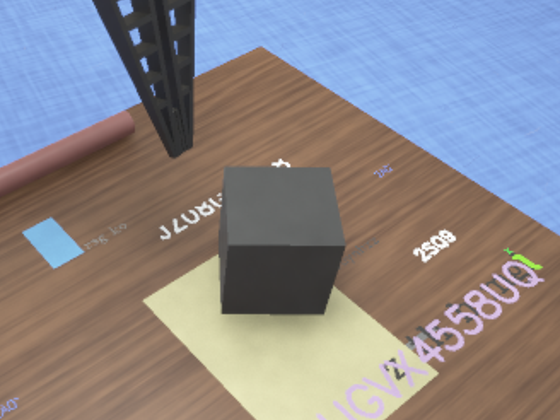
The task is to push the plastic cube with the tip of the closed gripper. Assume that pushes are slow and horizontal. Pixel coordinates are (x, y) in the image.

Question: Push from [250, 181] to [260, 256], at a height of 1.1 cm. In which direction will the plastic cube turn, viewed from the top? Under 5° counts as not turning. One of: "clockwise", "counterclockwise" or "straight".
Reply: counterclockwise
